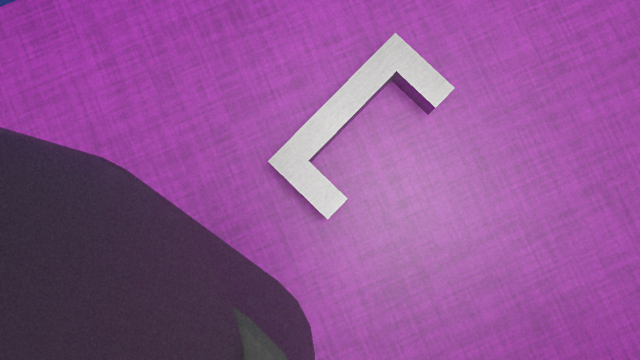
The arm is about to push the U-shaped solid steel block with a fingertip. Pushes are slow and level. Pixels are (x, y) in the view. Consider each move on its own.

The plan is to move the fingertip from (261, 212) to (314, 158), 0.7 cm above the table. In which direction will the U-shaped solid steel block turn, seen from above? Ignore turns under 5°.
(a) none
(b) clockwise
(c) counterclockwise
a

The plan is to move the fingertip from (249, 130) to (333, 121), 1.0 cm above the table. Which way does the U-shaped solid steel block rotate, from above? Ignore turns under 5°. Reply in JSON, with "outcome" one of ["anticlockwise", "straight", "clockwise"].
{"outcome": "anticlockwise"}

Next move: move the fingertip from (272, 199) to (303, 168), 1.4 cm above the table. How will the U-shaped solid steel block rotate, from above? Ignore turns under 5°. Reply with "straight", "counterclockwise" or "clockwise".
straight

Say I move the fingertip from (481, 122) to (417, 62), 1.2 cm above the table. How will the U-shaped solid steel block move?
It slides, and turns counterclockwise by about 20° (seen from above).

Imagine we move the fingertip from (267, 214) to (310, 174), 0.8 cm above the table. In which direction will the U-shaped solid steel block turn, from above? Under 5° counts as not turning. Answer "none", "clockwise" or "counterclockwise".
none

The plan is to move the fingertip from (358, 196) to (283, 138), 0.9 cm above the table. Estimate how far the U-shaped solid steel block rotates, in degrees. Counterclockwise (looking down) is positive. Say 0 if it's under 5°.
-24

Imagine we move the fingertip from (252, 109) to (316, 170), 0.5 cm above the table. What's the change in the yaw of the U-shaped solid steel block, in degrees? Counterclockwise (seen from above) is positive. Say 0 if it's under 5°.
23

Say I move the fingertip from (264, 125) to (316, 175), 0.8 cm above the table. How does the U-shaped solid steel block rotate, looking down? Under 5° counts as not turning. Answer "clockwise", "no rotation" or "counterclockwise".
counterclockwise

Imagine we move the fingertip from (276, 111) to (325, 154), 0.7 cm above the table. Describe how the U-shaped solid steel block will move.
It slides, and turns counterclockwise by about 20° (seen from above).

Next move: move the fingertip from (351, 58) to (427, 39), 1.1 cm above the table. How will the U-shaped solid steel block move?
It slides, and turns clockwise by about 10° (seen from above).

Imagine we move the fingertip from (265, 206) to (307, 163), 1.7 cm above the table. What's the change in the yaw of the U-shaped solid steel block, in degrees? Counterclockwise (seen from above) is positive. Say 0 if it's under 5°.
0

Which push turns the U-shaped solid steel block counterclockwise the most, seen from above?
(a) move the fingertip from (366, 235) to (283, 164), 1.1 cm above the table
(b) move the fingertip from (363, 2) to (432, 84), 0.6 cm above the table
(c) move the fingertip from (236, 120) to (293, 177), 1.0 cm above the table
(c)
